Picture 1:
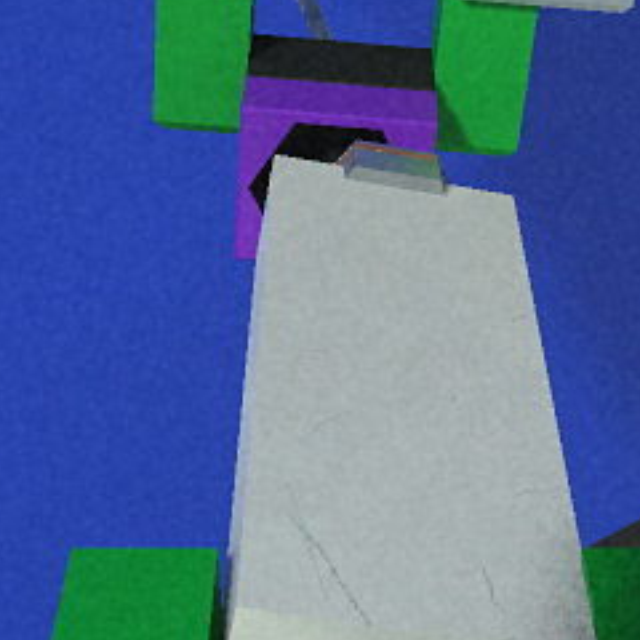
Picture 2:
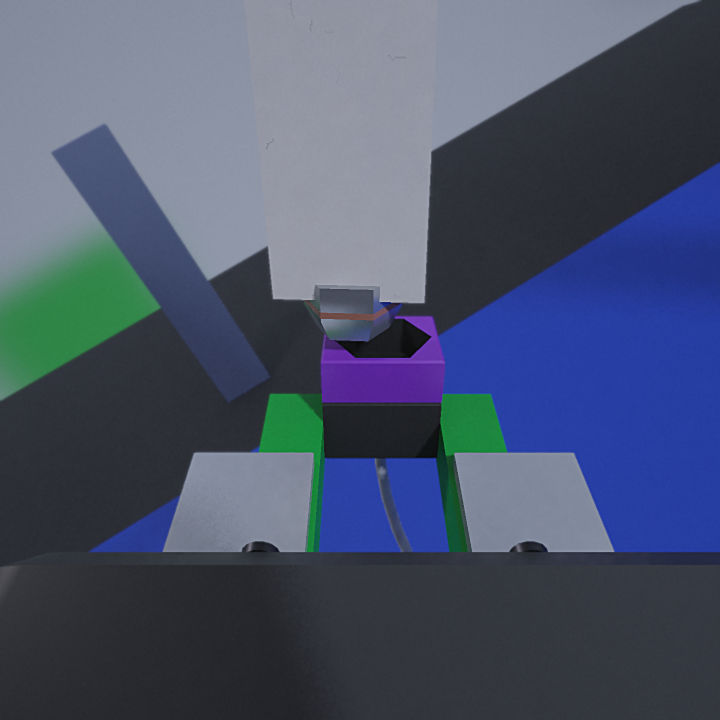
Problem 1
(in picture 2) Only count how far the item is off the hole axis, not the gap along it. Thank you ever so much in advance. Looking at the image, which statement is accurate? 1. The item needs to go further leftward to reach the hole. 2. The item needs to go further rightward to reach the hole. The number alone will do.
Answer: 2
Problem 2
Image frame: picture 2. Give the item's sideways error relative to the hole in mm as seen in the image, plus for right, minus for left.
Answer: -5.8 mm
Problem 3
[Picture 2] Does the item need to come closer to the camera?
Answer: No.
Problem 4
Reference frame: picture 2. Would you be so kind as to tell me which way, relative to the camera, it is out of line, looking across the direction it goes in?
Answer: Toward the camera
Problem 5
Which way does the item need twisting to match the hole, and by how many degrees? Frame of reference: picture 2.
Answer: Counterclockwise, 6.0°
